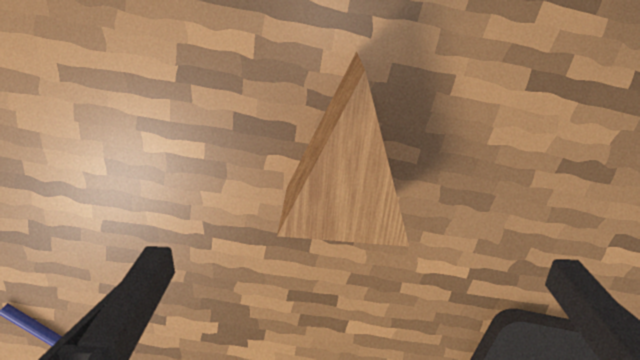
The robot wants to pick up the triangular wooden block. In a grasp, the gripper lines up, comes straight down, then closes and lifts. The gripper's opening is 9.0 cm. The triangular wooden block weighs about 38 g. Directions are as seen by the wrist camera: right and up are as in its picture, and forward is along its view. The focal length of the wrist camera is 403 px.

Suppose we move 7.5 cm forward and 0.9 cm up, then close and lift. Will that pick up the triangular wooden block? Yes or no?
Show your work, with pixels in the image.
Open fingertips: (237, 203) and (447, 210)
Their height above the table: 1.5 cm
Way in: clear.
The fingers overlap it by 2.5 cm from their tips.
Width at the pads: 4.8 cm
Once gripped, the pads press on it head-on.
Weight: about 38 g
Center of mass: (347, 168), 2.1 cm horizontally from the middle of where it's gripped
The pads can hold that.
Answer: Yes
